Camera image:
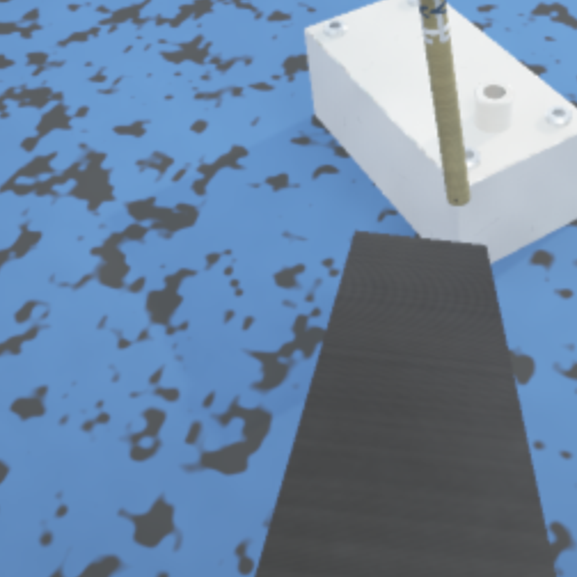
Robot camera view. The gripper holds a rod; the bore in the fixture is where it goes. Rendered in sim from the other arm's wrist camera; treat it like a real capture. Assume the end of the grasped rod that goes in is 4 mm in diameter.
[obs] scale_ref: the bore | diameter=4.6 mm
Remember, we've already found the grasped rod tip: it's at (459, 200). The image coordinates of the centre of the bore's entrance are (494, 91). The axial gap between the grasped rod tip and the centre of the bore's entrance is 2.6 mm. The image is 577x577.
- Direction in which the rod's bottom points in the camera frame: [0.14, 0.79, 0.60]
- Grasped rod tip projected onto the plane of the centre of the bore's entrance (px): (459, 211)
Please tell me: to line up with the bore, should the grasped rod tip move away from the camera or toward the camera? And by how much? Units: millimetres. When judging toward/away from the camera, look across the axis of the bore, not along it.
33.2 mm away
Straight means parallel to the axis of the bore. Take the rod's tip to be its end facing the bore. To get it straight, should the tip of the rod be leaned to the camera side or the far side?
Lean it 2° to the far side.
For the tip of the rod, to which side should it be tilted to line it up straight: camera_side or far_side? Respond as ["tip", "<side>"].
["tip", "far_side"]
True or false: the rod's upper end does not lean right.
true
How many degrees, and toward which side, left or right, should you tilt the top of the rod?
6 degrees, right
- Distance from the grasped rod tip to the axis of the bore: 33.7 mm
